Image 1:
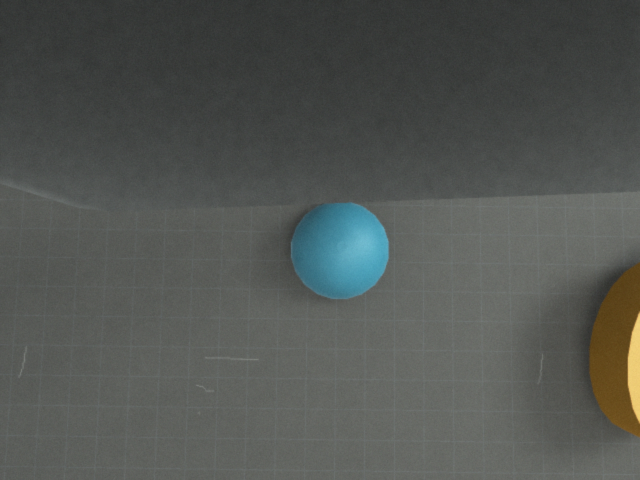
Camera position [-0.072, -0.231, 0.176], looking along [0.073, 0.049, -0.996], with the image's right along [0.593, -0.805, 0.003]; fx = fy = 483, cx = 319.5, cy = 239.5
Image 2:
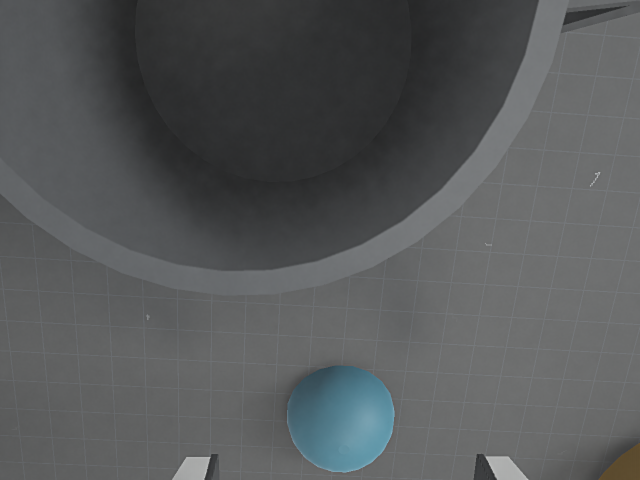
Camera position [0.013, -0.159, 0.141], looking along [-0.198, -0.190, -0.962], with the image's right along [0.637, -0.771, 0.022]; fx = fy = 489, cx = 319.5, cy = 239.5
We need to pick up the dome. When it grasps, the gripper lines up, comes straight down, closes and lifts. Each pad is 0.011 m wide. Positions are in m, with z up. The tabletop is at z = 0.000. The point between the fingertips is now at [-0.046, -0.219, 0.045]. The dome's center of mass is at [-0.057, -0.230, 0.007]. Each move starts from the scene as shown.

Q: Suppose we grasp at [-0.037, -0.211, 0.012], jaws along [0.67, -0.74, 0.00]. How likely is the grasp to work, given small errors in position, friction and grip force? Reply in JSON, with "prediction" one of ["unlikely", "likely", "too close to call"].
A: {"prediction": "unlikely"}

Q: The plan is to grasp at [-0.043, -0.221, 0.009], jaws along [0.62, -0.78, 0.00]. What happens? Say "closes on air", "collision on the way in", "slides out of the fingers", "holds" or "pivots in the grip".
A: slides out of the fingers
